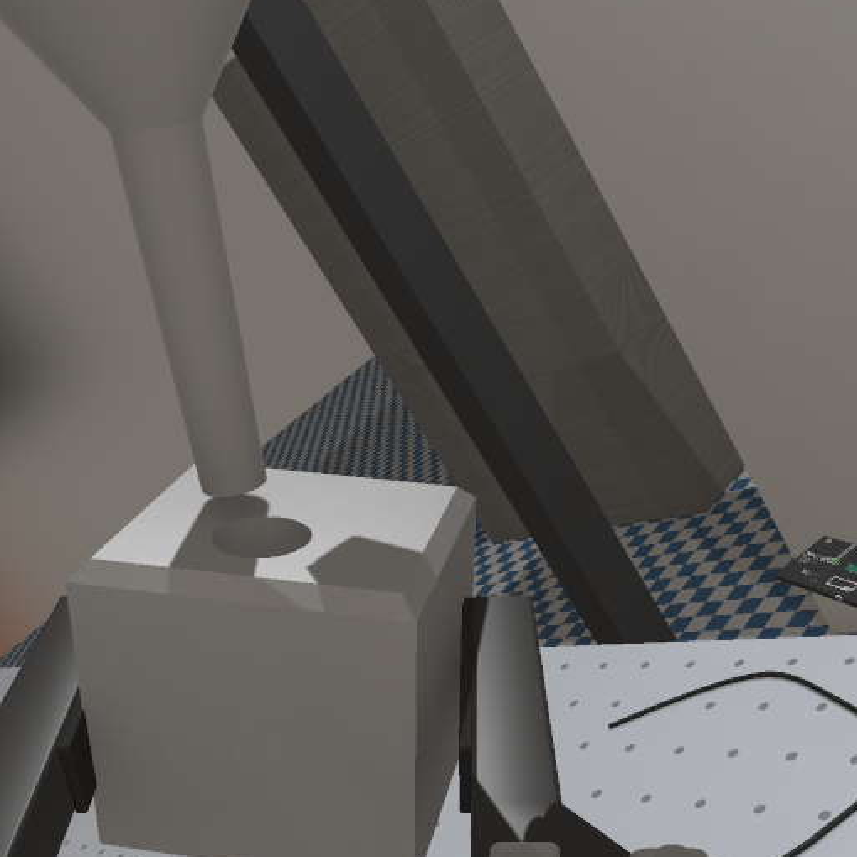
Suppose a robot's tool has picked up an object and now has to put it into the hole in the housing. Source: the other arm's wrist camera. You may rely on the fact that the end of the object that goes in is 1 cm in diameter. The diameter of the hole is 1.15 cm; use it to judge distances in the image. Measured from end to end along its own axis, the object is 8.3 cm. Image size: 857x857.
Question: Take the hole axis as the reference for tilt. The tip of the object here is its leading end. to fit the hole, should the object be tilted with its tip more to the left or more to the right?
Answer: left

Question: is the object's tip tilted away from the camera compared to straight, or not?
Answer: no

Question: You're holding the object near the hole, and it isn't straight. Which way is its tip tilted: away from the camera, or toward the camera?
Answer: toward

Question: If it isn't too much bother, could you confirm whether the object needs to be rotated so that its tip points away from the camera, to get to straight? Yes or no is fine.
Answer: Yes

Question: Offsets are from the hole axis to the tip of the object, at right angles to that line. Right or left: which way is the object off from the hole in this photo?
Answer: It's off to the left.

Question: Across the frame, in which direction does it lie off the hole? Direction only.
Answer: left

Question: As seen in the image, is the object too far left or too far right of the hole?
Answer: Too far left

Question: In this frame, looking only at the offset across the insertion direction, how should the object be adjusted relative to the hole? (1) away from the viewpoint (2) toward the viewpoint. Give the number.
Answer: 2

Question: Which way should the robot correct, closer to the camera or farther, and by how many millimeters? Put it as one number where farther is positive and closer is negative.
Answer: -10.6 mm
